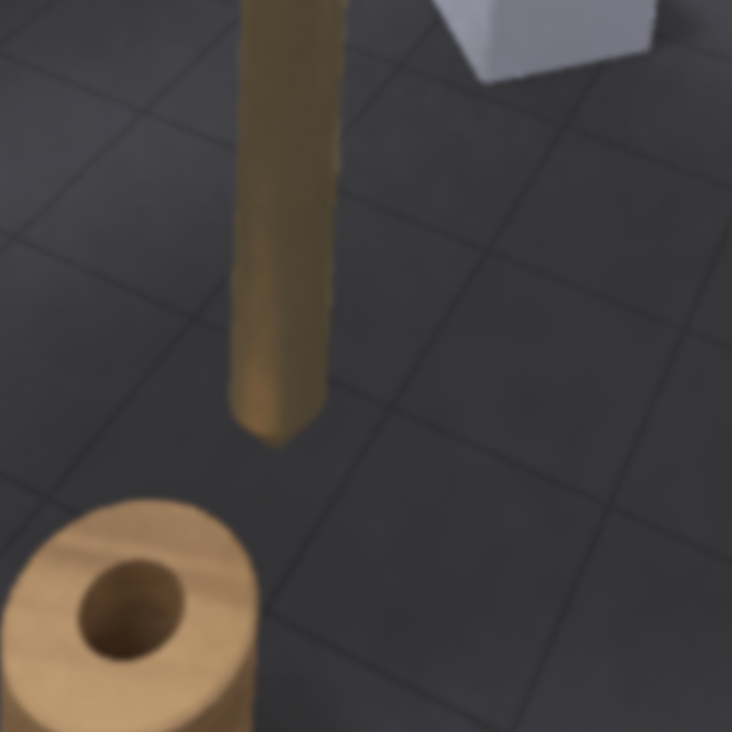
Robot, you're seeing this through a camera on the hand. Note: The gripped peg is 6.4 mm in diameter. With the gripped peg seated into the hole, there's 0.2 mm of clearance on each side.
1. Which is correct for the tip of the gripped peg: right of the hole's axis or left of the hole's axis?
Right
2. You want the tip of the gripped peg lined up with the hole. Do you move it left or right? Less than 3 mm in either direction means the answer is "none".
Left
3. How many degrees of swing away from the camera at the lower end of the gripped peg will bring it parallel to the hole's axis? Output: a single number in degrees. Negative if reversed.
1
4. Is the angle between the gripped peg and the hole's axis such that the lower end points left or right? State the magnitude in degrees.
0°
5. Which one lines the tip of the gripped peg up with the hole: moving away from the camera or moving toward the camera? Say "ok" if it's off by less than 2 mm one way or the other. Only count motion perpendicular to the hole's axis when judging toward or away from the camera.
Toward
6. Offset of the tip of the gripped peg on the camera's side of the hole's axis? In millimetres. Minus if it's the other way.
-7.9
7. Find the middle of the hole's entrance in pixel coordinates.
(132, 609)
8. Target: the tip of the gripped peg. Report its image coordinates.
(275, 439)
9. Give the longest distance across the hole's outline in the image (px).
115 px
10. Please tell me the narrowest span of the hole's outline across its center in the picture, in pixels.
96 px
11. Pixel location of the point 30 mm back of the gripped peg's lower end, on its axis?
(291, 67)
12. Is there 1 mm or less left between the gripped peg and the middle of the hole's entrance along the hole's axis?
No
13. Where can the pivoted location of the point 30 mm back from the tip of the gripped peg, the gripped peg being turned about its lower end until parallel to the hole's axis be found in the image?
(295, 74)
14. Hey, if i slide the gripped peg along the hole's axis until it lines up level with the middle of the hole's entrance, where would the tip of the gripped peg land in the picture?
(273, 488)
